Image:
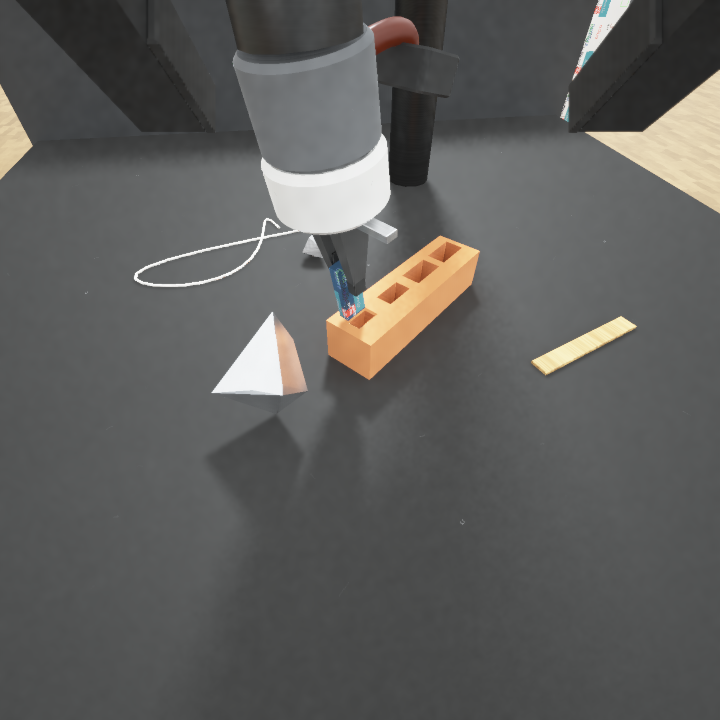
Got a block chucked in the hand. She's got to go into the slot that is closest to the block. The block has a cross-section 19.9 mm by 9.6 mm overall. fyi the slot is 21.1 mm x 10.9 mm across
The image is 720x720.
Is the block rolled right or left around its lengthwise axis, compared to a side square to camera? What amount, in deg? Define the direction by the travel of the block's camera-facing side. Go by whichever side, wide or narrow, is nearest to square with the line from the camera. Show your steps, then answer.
Across its tip, its midline runs from (344, 318) to (361, 305)
Square to the camera, that would run from (341, 314) to (364, 309)
So it's rolled about 35° right
Answer: 35 degrees right
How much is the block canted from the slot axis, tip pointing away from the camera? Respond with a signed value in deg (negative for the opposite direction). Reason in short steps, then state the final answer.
Tip at (352, 311)
20 mm back along its center line: (349, 294)
If it were straight, that would be at (352, 292)
The difference has a component of 1.7 px toward the camera
At about 0.77 px/mm, that's 1.7 / 0.77 = 2.2 mm
Its top leans asin(2.2 / 20) = 6° that way, so its tip points away from the camera
Answer: 6
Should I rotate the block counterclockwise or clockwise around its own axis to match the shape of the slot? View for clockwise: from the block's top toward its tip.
counterclockwise
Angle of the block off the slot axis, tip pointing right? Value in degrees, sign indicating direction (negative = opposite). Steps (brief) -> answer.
Tip at (352, 311)
20 mm back along its center line: (349, 294)
If it were straight, that would be at (352, 292)
The difference has a component of 3.4 px left
At about 1.26 px/mm, that's 3.4 / 1.26 = 2.7 mm
Its top leans asin(2.7 / 20) = 8° that way, so its tip points right
Answer: 8
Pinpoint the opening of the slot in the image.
(362, 317)
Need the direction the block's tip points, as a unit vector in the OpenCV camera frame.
[0.12, 0.60, 0.79]
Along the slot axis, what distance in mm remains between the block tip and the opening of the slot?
5.5 mm
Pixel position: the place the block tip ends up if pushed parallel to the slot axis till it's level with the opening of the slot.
(352, 316)
